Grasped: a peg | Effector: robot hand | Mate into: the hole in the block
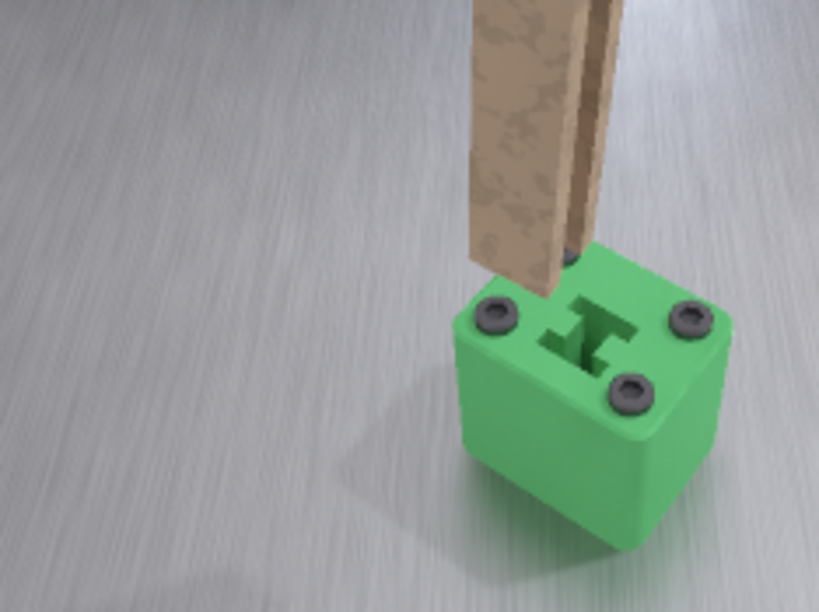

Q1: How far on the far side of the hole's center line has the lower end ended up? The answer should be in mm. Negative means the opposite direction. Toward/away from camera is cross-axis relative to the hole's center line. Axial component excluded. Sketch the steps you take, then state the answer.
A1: Lower end at x=531, y=250, hole at x=588, y=335
Gap along the axis ≈ 34.4 mm
Pushed straight in, it lands at x=534, y=416
Its miss has a component of 81.2 px towards the camera
Scale that way ≈ 5.96 px/mm
Offset = 81.2 / 5.96 = 13.6 mm
Final answer: -13.6
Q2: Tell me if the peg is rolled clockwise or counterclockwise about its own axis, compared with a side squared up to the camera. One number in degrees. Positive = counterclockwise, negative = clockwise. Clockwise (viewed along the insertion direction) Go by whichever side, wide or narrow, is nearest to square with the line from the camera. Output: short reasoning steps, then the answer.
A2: Across its lower end, its midline runs from x=492, y=230 to x=570, y=270
Square to the camera, that would run from x=485, y=246 to x=576, y=253
So it's rolled about 28° clockwise
Final answer: -28
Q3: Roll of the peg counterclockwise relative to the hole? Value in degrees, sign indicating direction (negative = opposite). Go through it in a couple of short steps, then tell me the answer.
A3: Across its lower end, its midline runs from x=492, y=230 to x=570, y=270
Matched to the hole, that would run from x=495, y=228 to x=568, y=272
So it's rolled about 5° counterclockwise
Final answer: +5
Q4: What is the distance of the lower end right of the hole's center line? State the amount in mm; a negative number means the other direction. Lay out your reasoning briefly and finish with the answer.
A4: Lower end at x=531, y=250, hole at x=588, y=335
Gap along the axis ≈ 34.4 mm
Pushed straight in, it lands at x=534, y=416
Its miss has a component of 53.1 px left
Scale that way ≈ 7.19 px/mm
Offset = 53.1 / 7.19 = 7.4 mm
Final answer: -7.4
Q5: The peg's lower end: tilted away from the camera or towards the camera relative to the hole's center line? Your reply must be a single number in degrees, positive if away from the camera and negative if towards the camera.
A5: +3
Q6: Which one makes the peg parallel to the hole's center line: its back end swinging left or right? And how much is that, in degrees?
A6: left, 3°
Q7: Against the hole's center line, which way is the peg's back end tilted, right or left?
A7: right
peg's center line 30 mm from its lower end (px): x=545, y=63
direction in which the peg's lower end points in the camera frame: [-0.08, 0.67, 0.74]
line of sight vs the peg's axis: 38°
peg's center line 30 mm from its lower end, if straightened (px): x=527, y=53
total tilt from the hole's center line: 4°
